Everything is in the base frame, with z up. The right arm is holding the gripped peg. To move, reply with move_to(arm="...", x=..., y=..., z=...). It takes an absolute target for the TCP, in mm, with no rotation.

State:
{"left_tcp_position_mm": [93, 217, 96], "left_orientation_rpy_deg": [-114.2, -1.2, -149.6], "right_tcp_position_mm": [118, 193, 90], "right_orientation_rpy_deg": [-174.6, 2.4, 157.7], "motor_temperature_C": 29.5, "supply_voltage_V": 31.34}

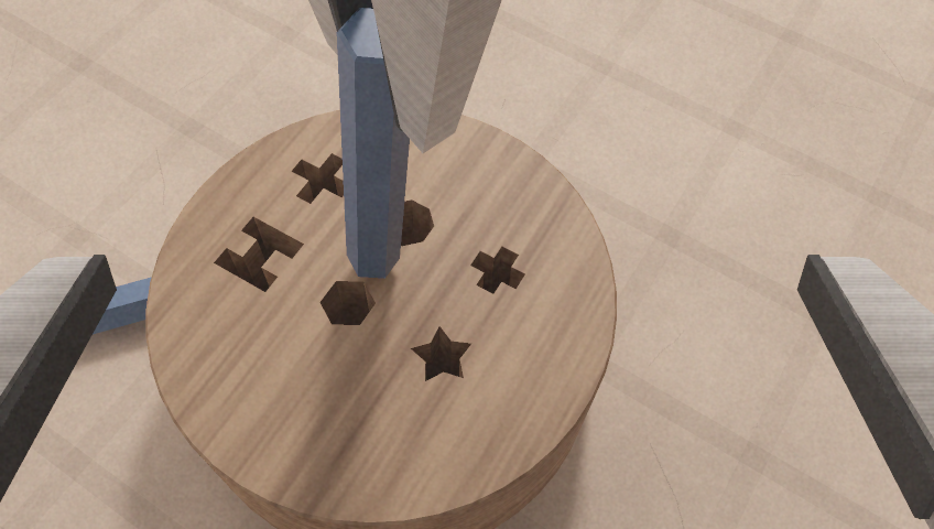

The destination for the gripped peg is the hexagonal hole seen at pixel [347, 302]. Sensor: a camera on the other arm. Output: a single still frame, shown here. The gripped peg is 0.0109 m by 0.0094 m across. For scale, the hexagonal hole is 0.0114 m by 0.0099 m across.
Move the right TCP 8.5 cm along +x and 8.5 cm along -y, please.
move_to(arm="right", x=203, y=108, z=90)
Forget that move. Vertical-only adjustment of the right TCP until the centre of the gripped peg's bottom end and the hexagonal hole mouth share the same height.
move_to(arm="right", x=118, y=193, z=87)
